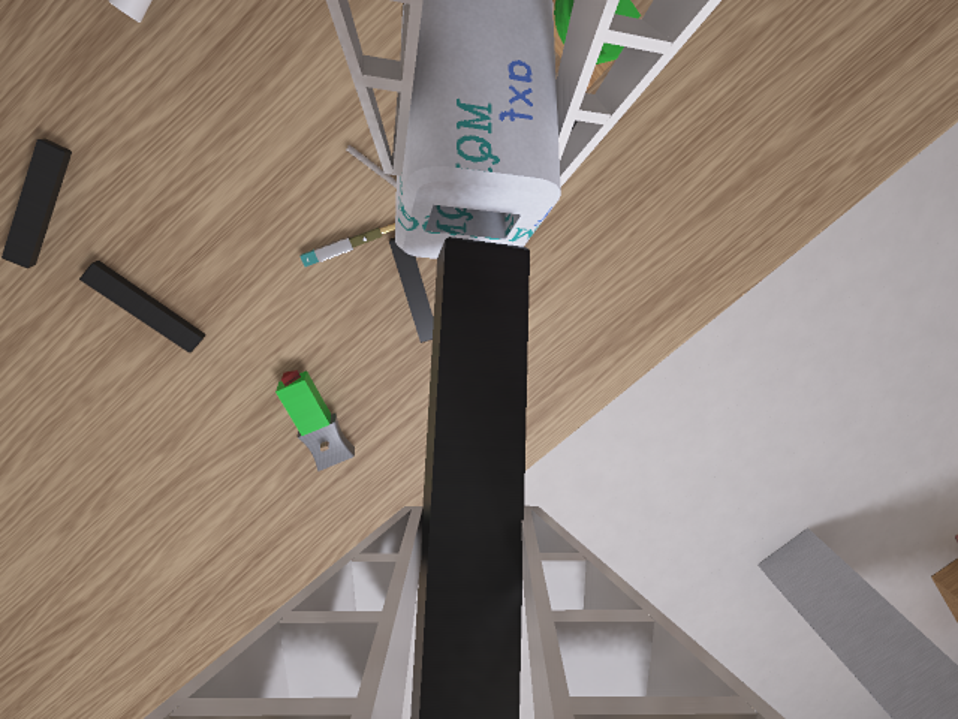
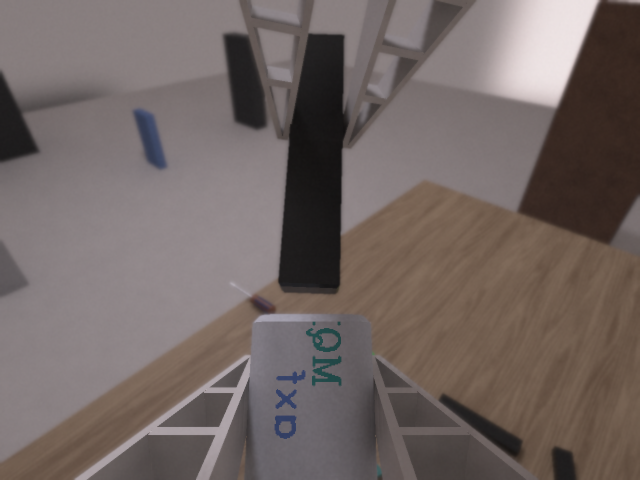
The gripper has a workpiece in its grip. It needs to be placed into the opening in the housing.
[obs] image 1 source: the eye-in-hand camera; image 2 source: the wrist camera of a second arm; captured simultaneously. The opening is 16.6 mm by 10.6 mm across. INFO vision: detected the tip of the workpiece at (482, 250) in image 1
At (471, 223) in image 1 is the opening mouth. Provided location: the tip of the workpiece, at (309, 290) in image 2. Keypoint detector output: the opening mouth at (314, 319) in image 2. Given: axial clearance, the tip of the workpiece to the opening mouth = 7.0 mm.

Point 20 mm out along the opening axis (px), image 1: (472, 323)
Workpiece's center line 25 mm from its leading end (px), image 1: (476, 384)
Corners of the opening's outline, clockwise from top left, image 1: (433, 204), (521, 214), (505, 239), (424, 231)
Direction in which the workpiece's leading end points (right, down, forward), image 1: [0.04, -0.98, 0.20]
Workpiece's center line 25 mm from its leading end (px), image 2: (313, 202)
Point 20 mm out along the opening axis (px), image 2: (314, 245)
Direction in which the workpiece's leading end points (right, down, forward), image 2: [-0.04, 0.94, -0.34]
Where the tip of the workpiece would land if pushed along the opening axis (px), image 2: (309, 318)
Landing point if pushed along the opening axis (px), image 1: (482, 215)

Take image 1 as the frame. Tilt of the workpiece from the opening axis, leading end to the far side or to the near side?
Near side

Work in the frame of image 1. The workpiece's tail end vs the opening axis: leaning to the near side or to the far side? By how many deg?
1.7° to the far side

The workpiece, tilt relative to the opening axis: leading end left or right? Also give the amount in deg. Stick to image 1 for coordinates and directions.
2.6° right

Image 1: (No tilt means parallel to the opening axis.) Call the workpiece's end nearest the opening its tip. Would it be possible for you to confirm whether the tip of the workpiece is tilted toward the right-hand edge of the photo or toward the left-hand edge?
It is tilted toward the right-hand edge.

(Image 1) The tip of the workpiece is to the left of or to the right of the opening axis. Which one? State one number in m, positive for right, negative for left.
+0.0020

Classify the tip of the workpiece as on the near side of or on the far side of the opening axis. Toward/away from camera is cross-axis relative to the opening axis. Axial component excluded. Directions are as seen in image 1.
Near side

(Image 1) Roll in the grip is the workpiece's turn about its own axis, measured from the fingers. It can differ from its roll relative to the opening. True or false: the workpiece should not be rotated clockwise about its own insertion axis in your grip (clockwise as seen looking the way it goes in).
True

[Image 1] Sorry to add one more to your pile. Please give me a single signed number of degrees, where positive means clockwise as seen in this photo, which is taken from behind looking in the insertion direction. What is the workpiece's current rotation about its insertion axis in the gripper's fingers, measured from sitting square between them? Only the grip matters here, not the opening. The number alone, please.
13.5
